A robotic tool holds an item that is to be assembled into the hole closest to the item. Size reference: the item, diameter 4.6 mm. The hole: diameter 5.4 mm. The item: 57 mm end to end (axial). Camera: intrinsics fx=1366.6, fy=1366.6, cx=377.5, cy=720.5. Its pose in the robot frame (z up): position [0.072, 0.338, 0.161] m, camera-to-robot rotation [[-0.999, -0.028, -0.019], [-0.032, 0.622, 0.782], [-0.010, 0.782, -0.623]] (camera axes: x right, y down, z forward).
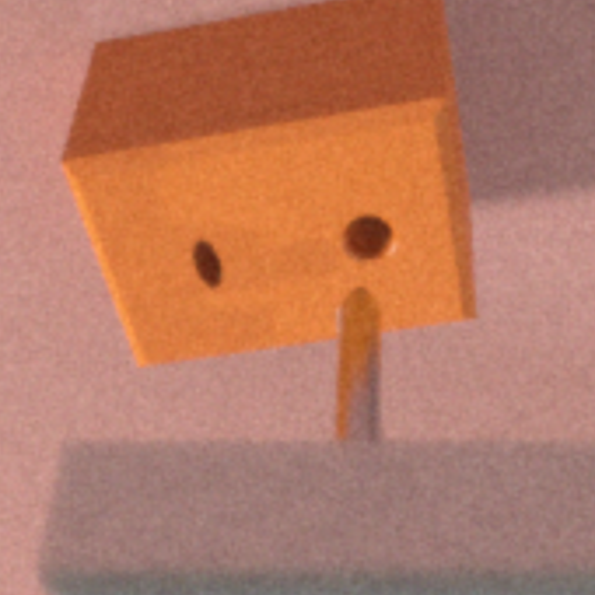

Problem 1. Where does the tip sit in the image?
(360, 298)

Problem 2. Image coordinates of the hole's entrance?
(369, 239)

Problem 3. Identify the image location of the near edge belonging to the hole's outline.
(370, 217)

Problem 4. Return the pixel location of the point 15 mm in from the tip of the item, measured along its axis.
(358, 391)

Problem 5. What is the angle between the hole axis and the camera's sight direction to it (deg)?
32°

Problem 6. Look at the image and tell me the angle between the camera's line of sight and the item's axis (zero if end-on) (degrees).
36°

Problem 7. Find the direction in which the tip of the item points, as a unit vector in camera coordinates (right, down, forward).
[0.00, -0.80, 0.60]

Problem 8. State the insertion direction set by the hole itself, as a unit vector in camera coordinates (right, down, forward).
[0.01, -0.78, 0.62]

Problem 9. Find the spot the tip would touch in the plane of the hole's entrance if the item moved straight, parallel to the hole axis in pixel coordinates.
(361, 252)

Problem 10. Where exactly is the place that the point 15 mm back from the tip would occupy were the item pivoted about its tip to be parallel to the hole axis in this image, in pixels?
(357, 388)

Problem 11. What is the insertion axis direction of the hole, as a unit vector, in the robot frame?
[0.00, 0.00, -1.00]

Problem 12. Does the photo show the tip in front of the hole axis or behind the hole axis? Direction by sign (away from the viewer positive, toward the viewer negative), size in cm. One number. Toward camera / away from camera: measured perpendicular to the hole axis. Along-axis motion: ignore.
0.16

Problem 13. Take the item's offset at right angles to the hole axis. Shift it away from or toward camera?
Toward

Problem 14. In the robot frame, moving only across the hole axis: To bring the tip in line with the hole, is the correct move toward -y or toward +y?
-y

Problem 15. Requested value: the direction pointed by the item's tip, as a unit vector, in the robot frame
[0.01, -0.03, -1.00]

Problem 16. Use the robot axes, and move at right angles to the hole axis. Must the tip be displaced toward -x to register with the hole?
Yes

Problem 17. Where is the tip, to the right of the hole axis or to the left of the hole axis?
Left

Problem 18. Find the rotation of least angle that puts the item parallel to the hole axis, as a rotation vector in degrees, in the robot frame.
[2, 1, 0]
